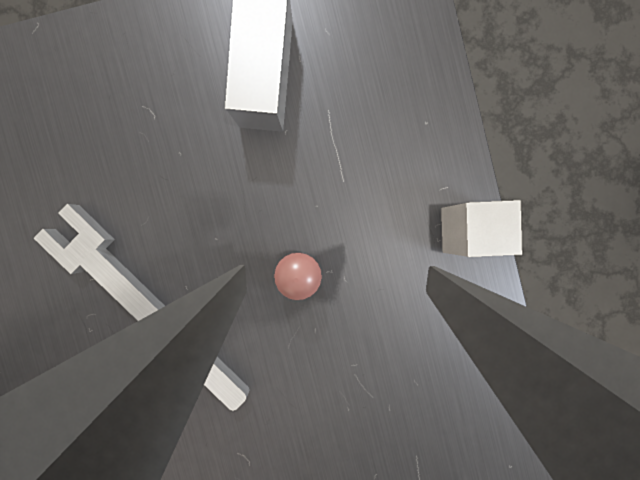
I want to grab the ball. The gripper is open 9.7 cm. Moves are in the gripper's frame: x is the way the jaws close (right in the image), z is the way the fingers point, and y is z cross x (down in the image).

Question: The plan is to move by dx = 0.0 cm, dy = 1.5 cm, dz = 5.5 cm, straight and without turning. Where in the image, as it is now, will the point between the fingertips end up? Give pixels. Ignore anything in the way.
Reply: (331, 265)

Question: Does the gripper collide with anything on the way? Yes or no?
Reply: No

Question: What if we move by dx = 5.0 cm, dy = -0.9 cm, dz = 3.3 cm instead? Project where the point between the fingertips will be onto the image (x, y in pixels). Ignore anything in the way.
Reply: (410, 243)

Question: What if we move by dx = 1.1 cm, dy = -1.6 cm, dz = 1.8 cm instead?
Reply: (353, 240)

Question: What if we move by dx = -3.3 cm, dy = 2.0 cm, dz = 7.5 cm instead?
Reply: (289, 261)

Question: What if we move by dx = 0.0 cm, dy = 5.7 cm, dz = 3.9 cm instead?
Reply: (331, 326)

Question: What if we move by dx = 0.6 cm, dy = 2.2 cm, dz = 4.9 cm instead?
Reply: (340, 277)

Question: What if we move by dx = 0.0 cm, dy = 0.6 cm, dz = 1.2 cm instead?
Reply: (335, 278)

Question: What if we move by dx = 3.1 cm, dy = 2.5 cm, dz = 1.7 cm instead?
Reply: (383, 302)
